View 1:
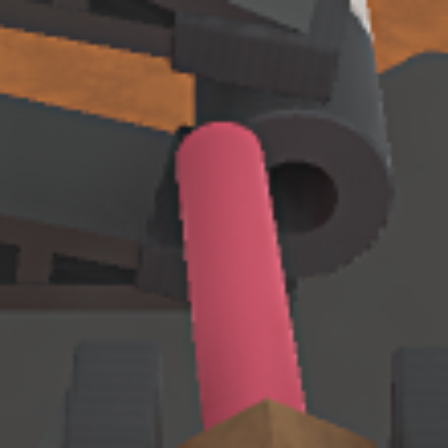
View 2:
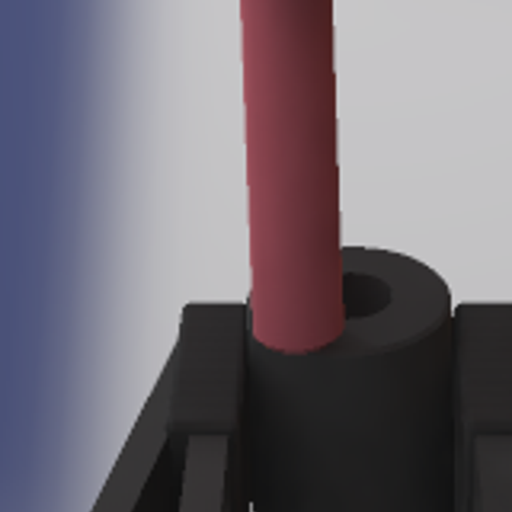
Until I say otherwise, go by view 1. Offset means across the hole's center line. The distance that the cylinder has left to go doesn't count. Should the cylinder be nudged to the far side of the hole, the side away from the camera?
Yes
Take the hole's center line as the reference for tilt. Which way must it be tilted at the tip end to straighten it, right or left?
right
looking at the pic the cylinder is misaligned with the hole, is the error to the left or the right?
to the left
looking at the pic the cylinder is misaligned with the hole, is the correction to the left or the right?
to the right
